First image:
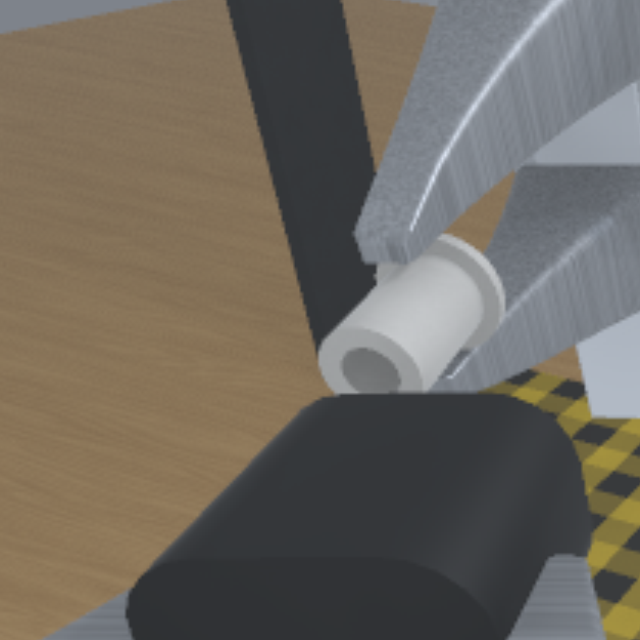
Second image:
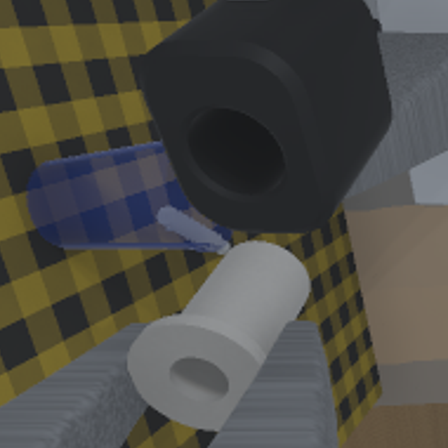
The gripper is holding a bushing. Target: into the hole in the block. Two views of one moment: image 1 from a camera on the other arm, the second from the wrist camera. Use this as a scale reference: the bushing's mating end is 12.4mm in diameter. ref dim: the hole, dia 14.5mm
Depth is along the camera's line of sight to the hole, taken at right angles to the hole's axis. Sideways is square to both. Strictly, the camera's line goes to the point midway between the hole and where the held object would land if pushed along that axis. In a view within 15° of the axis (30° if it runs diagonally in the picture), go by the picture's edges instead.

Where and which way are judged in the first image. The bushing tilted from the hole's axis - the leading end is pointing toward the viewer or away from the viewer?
Away
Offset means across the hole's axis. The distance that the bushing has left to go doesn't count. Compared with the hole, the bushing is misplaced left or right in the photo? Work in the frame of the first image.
Left
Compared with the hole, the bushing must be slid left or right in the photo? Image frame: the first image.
Right
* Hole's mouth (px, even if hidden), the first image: (441, 492)
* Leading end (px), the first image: (371, 373)
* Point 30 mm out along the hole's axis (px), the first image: (517, 374)
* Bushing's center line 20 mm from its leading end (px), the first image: (436, 298)
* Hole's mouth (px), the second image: (233, 156)
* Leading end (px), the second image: (266, 278)
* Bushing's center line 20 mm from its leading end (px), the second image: (208, 366)
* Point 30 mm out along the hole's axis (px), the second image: (123, 275)
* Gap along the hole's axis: 14.5 mm
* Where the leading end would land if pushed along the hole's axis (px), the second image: (304, 223)
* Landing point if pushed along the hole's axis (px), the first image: (317, 432)
